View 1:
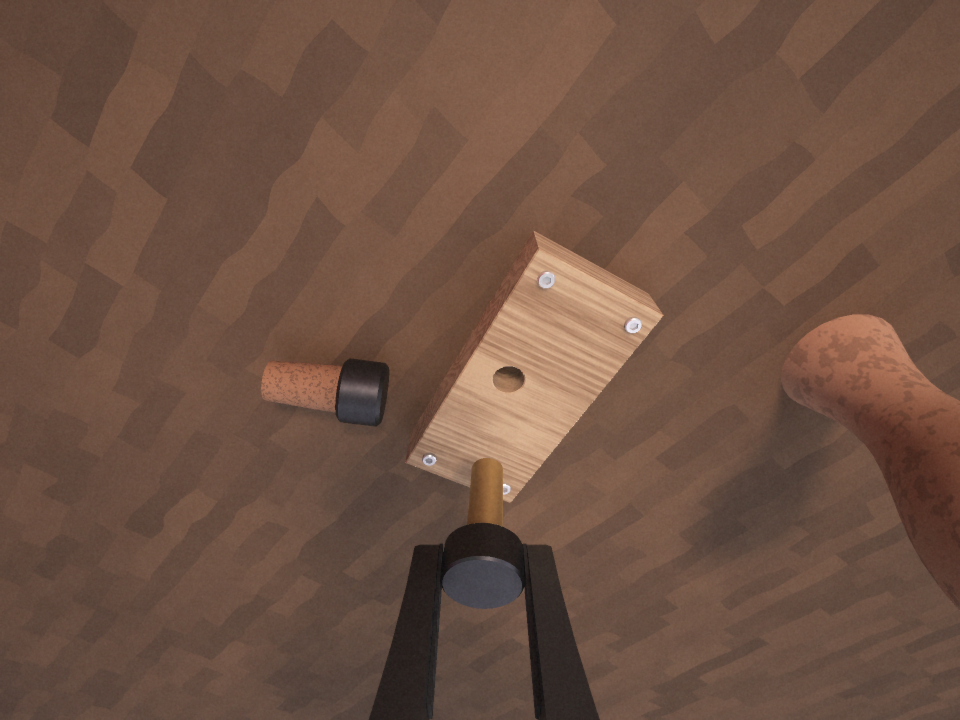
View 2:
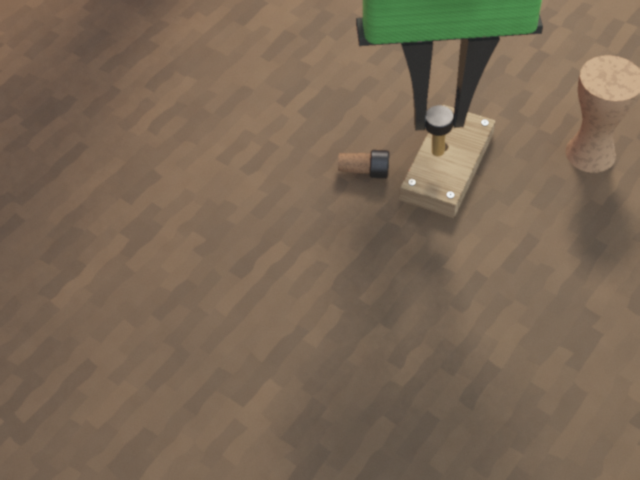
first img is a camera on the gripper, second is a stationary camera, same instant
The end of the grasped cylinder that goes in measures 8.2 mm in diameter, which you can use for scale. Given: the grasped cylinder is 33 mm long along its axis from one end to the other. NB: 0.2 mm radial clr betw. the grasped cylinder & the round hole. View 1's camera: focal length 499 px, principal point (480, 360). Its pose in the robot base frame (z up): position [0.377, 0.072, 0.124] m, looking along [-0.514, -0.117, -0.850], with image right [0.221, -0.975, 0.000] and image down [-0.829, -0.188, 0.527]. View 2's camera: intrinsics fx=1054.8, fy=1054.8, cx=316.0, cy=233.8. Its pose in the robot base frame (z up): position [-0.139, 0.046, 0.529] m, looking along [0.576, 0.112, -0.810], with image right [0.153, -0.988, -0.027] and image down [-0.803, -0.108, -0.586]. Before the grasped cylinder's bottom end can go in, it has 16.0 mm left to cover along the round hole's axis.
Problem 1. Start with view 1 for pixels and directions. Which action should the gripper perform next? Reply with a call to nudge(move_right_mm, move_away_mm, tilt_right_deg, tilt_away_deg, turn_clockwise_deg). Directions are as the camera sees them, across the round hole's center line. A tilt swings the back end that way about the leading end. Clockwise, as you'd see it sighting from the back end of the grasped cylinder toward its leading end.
nudge(6.7, -16.7, 3, 0, 0)
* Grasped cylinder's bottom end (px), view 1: (487, 469)
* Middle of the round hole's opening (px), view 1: (508, 380)
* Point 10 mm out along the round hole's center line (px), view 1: (510, 402)
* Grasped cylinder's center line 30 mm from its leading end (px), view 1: (482, 572)
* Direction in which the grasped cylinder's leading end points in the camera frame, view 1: [0.04, -0.53, 0.85]
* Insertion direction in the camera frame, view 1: [0.00, -0.53, 0.85]
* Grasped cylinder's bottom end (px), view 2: (438, 151)
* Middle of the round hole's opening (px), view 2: (441, 146)
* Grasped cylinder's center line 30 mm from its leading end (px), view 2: (439, 118)
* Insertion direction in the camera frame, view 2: [0.03, 0.59, 0.81]
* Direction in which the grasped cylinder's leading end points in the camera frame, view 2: [0.07, 0.58, 0.81]
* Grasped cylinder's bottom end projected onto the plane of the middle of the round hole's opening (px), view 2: (436, 167)
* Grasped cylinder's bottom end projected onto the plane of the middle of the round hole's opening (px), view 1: (486, 429)
